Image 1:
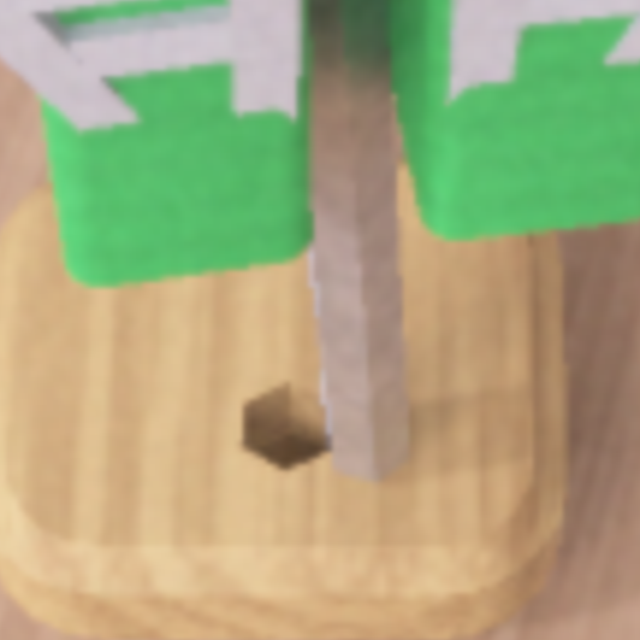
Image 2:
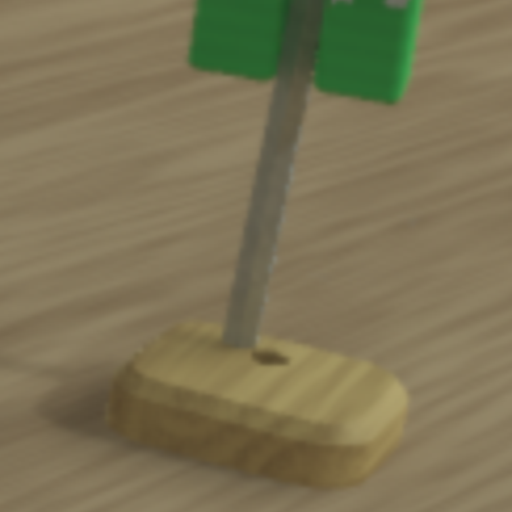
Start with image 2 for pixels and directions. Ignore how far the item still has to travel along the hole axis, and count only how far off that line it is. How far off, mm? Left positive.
3.1 mm
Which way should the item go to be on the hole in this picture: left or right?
right
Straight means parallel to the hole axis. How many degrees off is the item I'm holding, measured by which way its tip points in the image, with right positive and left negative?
-2°
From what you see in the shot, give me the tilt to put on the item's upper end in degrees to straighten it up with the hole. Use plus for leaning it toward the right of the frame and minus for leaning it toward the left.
-2°
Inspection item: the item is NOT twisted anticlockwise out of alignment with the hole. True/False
False
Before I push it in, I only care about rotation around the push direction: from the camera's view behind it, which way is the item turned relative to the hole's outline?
Counterclockwise
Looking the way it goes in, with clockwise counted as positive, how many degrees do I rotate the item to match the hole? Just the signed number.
+10
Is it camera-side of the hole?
No.
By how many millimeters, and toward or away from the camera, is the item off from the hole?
2.1 mm away from the camera.
